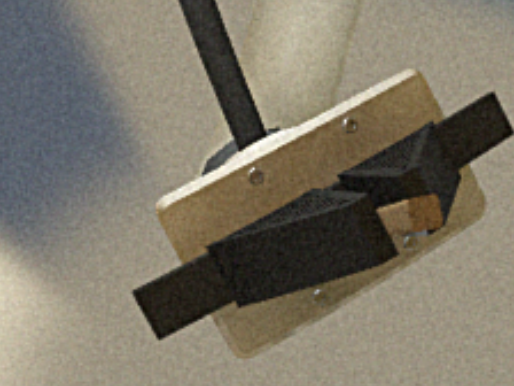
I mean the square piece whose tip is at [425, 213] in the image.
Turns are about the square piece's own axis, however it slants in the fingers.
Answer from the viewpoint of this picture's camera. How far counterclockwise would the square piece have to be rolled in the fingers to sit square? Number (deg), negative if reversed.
19

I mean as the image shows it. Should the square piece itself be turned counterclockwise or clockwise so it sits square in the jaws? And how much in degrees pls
Counterclockwise, 19°

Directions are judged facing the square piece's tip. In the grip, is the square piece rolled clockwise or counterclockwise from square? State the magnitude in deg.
Clockwise, 19°
